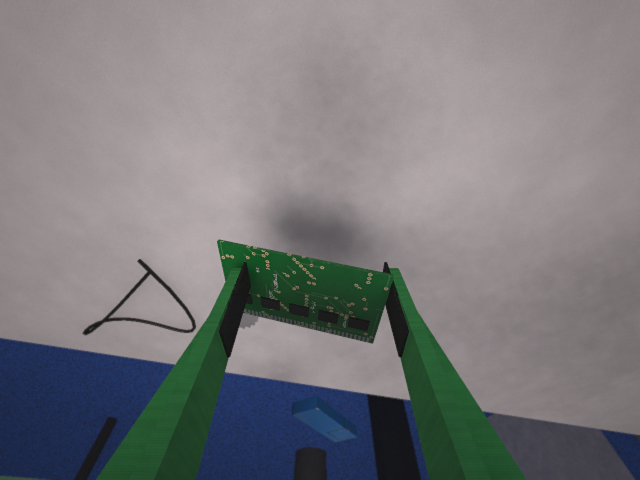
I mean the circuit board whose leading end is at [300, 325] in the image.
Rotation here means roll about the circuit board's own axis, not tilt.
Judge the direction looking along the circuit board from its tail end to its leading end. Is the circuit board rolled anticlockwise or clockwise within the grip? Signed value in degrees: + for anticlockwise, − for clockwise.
-13

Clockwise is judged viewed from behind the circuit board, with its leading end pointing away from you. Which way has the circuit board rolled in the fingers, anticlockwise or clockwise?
Clockwise

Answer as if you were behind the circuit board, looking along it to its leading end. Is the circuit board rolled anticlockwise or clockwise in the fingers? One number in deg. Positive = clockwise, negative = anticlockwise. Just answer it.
+13

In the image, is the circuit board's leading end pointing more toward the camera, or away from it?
Away
